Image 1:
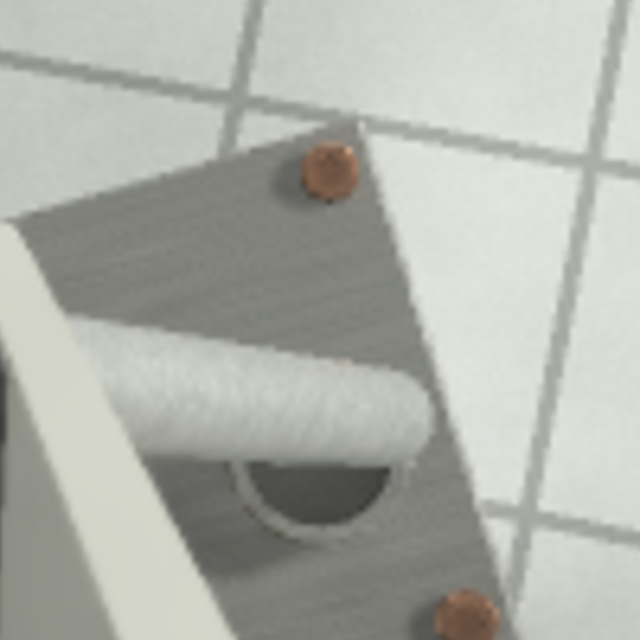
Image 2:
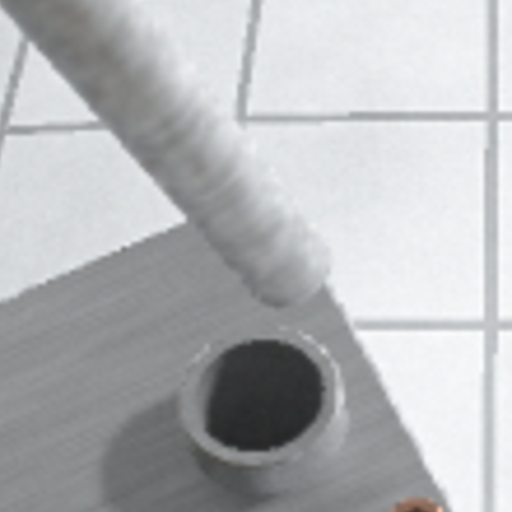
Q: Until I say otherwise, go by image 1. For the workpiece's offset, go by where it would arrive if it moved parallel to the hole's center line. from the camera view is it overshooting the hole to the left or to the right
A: to the right
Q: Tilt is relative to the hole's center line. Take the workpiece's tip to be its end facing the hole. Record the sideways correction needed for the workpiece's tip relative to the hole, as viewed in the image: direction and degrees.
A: Left, 18°
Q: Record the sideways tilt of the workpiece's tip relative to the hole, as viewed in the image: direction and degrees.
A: Right, 18°
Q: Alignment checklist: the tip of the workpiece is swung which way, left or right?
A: right
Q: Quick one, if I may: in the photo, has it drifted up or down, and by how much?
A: Up, 3 mm
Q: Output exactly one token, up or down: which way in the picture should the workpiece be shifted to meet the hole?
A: down
